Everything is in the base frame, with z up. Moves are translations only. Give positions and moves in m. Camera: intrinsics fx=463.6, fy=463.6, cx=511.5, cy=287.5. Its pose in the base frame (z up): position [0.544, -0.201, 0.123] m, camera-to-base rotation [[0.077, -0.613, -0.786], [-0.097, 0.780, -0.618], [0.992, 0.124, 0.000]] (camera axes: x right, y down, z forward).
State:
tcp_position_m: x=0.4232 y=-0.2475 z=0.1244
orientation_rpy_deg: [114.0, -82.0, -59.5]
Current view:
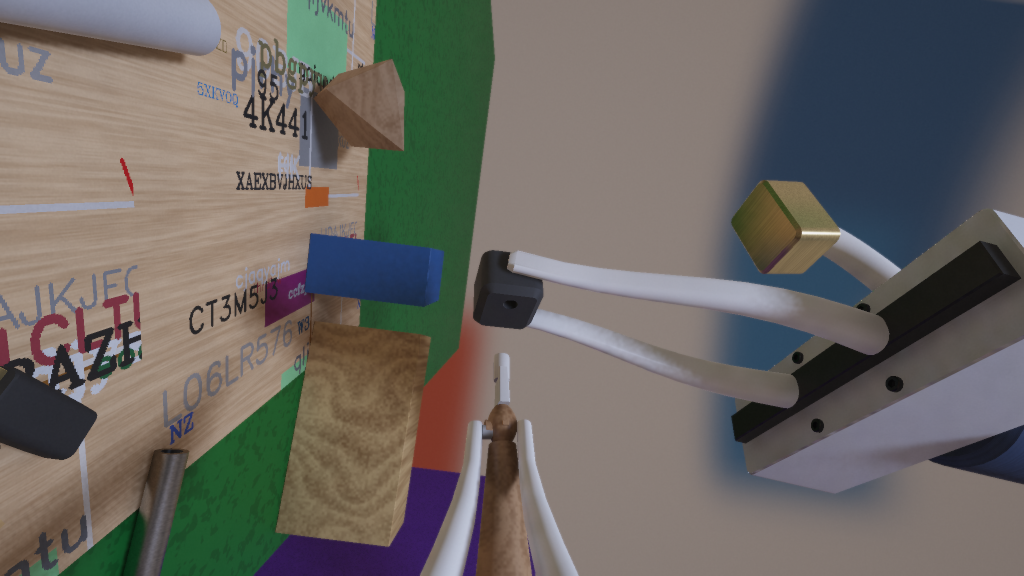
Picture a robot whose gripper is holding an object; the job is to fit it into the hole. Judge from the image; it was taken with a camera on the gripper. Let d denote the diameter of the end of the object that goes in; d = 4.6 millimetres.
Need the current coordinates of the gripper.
x=0.4232 y=-0.2475 z=0.1244
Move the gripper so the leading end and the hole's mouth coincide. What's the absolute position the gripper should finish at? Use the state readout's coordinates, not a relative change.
x=0.4224 y=-0.2673 z=0.1251
